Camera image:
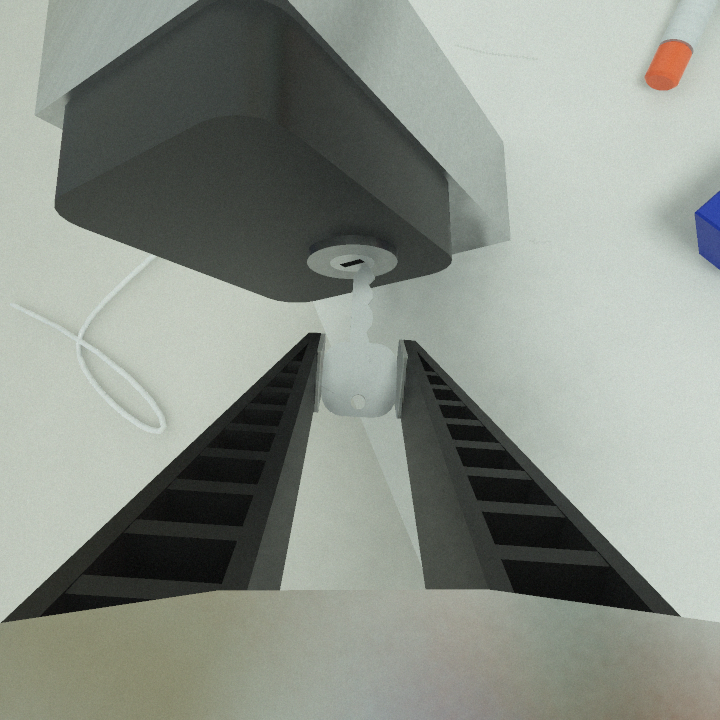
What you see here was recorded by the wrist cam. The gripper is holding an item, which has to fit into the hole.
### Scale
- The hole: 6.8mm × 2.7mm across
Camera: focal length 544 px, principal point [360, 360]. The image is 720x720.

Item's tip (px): [365, 267]
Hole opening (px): [352, 263]
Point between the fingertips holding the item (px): [359, 364]
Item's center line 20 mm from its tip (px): [361, 338]
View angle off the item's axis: 72 degrees
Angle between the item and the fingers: 64 degrees
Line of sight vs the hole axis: 68 degrees
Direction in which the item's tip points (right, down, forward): [0.05, -0.99, 0.14]
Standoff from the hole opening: 0.3 mm
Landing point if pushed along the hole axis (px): [365, 266]
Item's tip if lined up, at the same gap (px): [352, 264]
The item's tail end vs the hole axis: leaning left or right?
Left
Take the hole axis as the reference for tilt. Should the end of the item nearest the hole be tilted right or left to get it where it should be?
left
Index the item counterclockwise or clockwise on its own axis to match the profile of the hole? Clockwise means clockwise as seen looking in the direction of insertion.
Counterclockwise
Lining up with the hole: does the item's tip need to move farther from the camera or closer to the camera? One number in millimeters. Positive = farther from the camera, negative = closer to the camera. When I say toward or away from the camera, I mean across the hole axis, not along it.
-2.7
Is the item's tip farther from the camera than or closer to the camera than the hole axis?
Farther
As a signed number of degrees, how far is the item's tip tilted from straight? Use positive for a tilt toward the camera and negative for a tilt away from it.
+4°
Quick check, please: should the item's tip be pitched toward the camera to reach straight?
No
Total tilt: 5 degrees
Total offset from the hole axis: 4.4 mm
